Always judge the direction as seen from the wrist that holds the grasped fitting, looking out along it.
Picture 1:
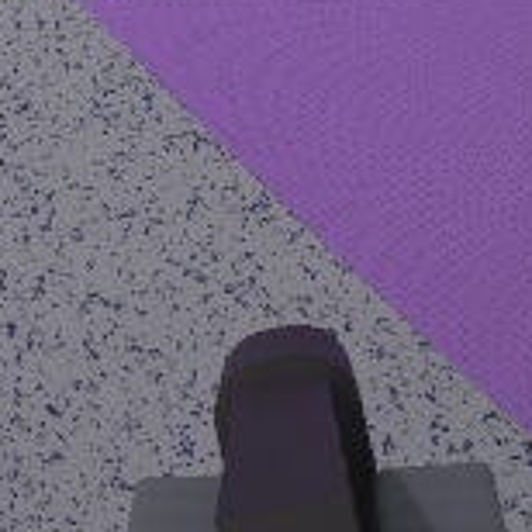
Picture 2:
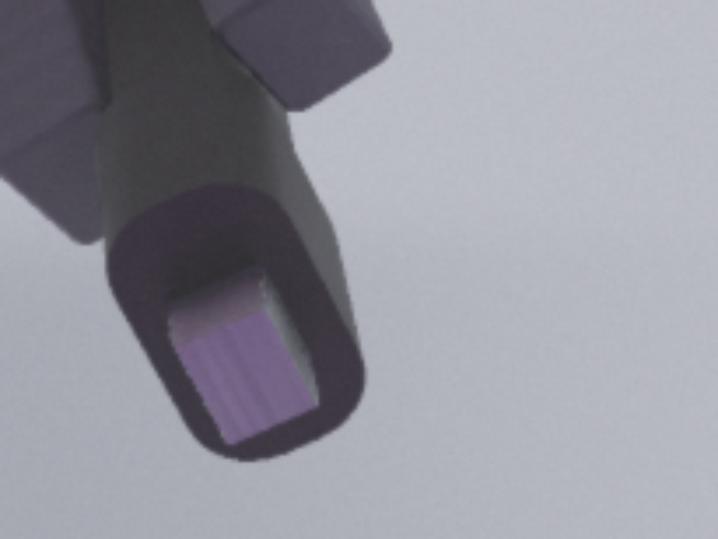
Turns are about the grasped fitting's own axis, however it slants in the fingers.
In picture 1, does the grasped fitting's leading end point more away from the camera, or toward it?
Away
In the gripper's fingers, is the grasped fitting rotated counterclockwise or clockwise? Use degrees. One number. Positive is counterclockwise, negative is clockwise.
9
